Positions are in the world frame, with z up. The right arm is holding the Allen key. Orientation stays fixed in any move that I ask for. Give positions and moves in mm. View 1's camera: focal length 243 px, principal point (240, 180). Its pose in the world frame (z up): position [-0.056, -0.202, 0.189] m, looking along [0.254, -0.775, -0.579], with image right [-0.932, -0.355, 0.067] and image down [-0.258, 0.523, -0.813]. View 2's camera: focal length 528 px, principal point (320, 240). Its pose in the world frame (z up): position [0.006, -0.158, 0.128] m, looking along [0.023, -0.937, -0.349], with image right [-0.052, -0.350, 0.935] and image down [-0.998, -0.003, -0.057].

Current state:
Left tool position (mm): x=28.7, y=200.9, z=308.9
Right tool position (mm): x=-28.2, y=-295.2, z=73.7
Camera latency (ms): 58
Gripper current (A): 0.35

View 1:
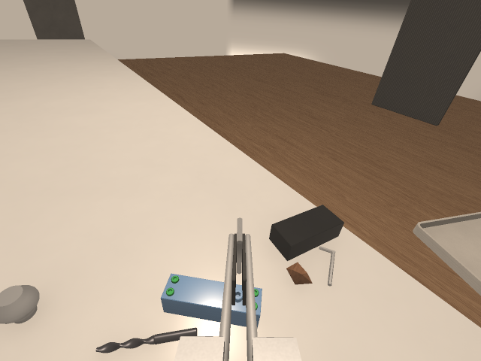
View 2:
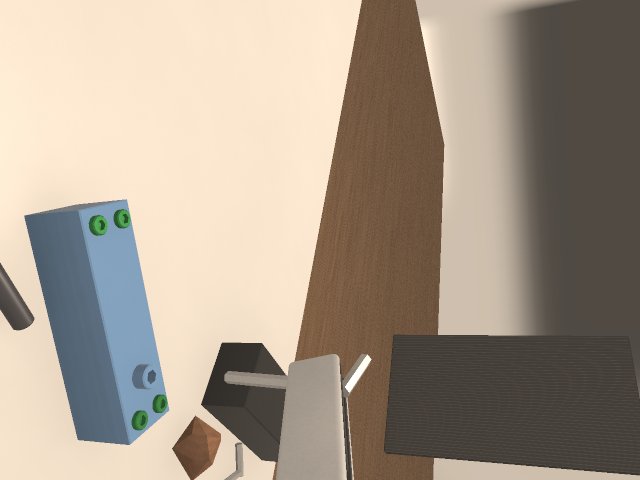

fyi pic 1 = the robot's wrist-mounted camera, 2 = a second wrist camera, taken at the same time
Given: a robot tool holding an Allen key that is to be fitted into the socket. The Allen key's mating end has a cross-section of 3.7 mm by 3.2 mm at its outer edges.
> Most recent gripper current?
0.35 A

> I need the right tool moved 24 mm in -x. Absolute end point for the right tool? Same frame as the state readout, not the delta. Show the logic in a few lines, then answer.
Now at x=-28.2, y=-295.2, z=73.7
Move by x=-24.0, y=0.0, z=0.0
x: -28.2 - 24.0 = -52.2
y: -295.2 + 0.0 = -295.2
z: 73.7 + 0.0 = 73.7
Final answer: x=-52.2, y=-295.2, z=73.7

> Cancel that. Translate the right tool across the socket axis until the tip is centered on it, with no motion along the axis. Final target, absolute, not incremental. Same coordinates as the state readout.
x=-29.1, y=-295.3, z=73.7
